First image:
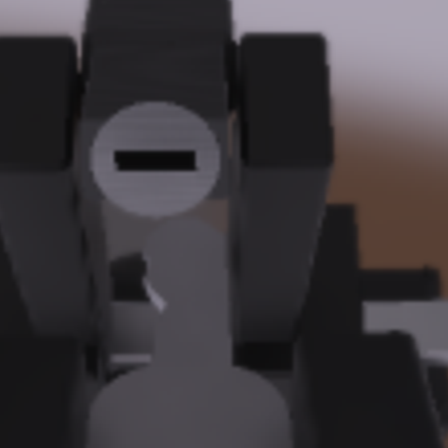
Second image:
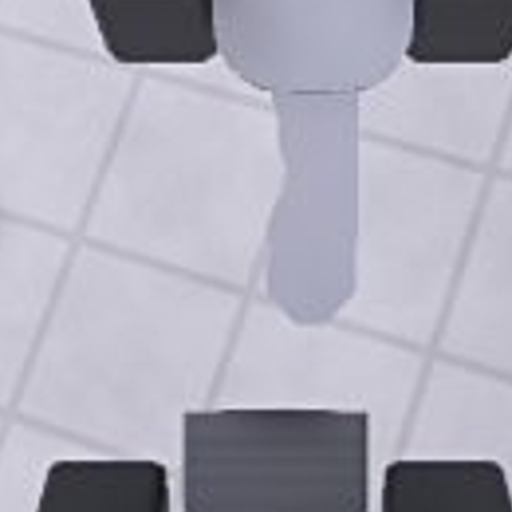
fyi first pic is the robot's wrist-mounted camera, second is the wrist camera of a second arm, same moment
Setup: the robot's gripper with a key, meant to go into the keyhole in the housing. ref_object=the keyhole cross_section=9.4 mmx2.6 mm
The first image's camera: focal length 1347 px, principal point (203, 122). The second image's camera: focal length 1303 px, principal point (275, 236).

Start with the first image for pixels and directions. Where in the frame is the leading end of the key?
(183, 224)
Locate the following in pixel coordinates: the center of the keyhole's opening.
(155, 160)
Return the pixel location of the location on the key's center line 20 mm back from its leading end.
(187, 361)
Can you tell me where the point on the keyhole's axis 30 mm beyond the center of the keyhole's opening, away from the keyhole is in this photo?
(150, 304)
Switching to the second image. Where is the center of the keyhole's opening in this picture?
(275, 415)
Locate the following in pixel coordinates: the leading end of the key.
(309, 323)
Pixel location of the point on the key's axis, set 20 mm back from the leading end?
(311, 112)
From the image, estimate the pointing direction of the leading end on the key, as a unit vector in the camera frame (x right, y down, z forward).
[-0.01, 1.00, 0.01]
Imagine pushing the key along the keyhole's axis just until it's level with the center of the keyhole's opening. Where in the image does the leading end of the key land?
(309, 412)
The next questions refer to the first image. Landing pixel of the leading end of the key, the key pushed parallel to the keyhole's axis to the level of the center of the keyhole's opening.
(183, 188)
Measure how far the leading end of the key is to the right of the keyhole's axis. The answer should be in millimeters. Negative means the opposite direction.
+3.3
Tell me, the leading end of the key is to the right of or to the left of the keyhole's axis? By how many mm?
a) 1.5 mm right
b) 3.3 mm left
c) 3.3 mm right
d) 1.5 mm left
c
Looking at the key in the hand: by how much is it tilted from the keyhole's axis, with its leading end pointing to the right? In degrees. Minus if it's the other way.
-1
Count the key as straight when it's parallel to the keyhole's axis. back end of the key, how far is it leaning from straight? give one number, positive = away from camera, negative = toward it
+13°
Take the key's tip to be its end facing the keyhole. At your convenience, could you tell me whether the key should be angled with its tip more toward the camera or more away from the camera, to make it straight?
Away
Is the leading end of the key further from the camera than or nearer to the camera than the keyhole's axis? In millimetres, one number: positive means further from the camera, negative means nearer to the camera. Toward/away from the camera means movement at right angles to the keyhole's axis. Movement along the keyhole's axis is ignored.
+3.5
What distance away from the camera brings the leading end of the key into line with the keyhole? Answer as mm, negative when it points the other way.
-3.5
